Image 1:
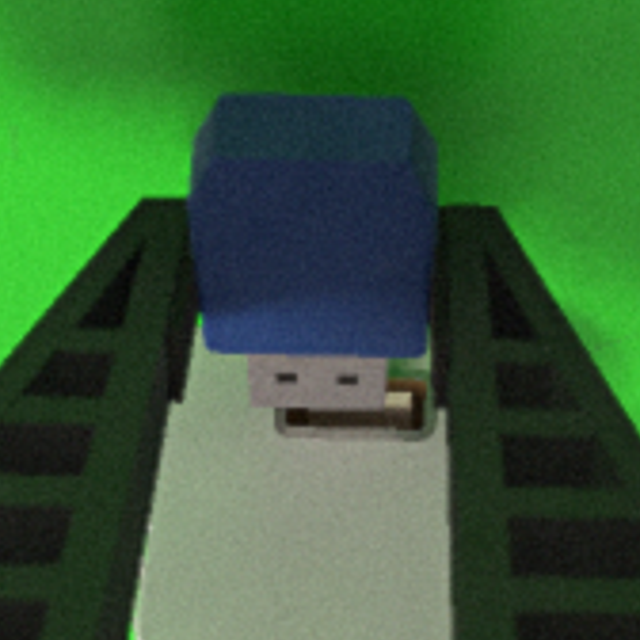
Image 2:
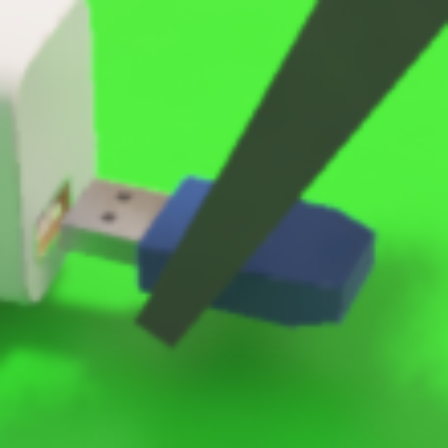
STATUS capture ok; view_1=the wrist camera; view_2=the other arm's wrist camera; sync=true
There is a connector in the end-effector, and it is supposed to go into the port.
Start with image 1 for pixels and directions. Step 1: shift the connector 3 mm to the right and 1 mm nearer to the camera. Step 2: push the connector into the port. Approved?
No. Tilt the connector's tail end 4° to the left, pivoting on its tip. Then make that move, and guide it straight in.
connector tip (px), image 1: (318, 387)
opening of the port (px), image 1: (356, 403)
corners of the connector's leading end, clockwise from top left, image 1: (253, 364), (386, 367), (385, 411), (250, 408)
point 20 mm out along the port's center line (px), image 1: (340, 295)
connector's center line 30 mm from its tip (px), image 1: (314, 198)
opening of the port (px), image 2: (53, 219)
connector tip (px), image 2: (76, 212)
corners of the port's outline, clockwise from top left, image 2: (68, 180), (69, 212), (38, 260), (36, 227)
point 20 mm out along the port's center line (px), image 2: (198, 241)
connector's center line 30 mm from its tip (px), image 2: (290, 261)
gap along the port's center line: 2 mm
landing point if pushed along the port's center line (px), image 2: (61, 210)
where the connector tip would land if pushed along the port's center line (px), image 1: (320, 398)
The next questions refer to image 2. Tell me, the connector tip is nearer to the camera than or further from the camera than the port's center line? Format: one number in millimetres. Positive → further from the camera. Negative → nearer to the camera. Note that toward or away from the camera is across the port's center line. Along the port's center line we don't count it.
3
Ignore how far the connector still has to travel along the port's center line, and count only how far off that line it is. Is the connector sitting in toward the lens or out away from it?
out
